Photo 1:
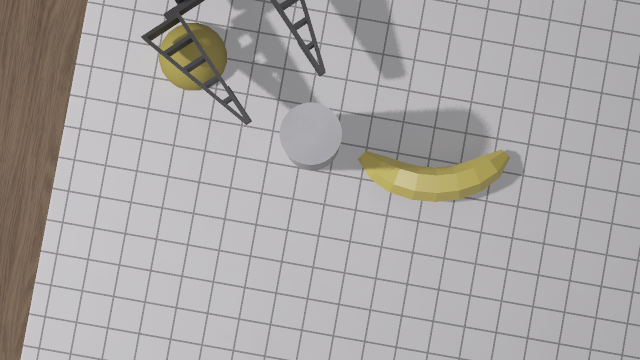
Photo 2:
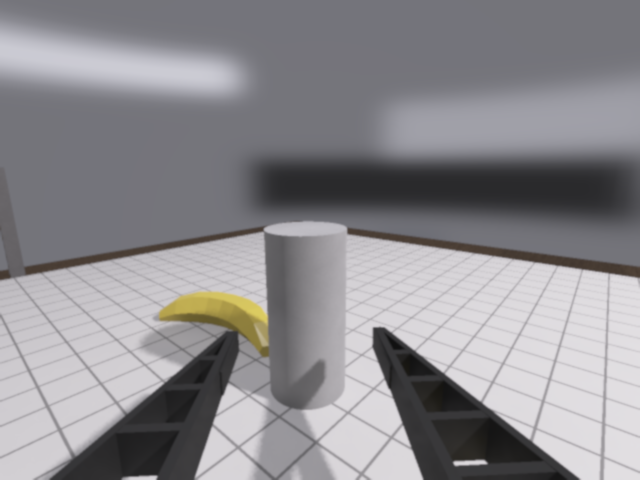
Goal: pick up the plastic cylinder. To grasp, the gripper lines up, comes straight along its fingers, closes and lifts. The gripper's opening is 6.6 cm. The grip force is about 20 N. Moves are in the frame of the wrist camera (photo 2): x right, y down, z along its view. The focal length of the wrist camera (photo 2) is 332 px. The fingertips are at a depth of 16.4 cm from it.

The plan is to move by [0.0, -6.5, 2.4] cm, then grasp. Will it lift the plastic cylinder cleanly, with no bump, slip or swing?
No.

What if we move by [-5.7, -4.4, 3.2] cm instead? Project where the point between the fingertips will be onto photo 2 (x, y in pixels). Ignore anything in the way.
[211, 248]

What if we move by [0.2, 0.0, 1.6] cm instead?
[310, 330]
